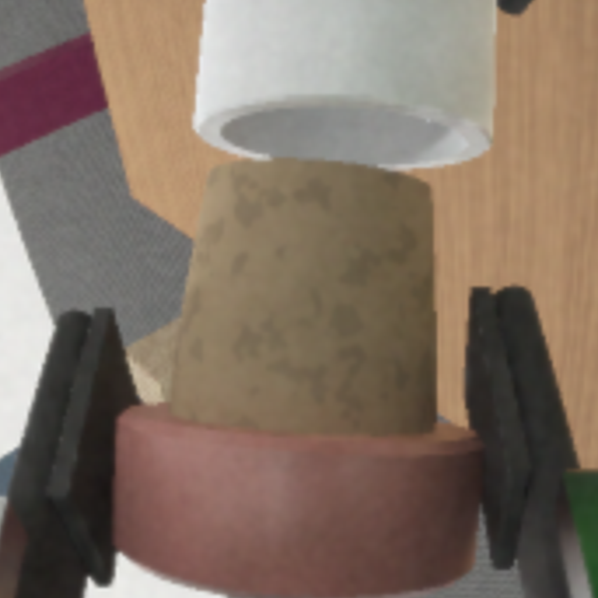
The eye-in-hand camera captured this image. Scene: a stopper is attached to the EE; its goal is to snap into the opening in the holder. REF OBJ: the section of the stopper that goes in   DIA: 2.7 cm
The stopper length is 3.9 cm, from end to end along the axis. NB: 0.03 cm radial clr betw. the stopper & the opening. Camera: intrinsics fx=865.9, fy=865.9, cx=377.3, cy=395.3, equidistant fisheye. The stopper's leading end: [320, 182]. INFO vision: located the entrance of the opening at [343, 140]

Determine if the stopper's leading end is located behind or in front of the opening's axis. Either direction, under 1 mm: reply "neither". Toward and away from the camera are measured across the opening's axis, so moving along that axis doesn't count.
in front
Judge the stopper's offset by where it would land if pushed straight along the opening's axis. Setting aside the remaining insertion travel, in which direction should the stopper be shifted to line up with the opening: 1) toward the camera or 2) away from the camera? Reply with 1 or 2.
2
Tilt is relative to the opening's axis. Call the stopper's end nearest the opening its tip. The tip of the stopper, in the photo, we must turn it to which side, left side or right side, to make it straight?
left
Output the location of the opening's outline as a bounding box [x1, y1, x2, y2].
[220, 106, 465, 165]
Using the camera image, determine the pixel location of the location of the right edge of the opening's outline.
[464, 148]
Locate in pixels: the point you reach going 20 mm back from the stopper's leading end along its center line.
[305, 376]
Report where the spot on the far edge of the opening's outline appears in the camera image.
[340, 165]
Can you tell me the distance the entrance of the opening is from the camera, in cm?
9.8 cm
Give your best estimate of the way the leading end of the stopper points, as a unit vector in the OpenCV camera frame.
[0.07, -1.00, -0.06]
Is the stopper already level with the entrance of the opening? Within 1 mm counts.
no
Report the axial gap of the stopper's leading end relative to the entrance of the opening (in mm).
6.4 mm
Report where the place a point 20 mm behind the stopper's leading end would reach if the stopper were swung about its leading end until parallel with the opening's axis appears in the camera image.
[310, 376]
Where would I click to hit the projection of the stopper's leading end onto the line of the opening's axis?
[340, 195]
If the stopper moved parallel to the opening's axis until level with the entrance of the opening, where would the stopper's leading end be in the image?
[323, 122]
